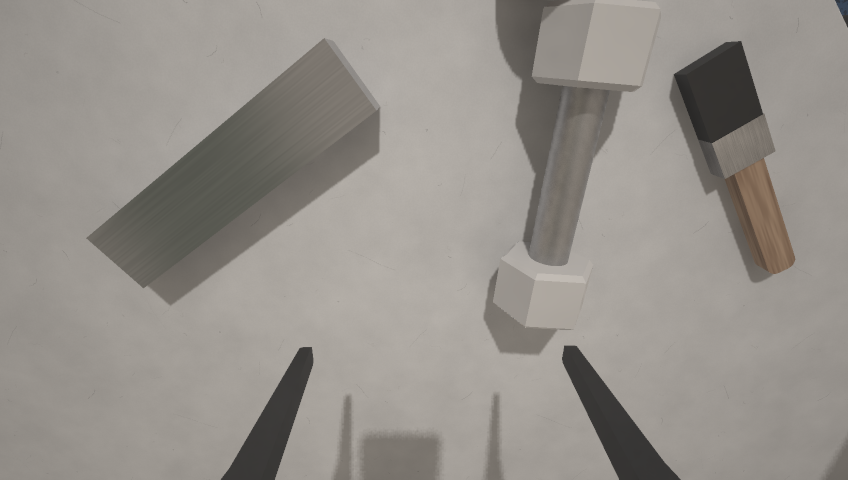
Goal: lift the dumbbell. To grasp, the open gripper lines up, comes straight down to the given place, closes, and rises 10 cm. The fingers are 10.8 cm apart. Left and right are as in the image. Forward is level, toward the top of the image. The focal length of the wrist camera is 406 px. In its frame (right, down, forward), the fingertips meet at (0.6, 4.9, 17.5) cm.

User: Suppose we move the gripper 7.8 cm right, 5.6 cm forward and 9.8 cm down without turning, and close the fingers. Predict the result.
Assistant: It's held firmly, and lifts cleanly.
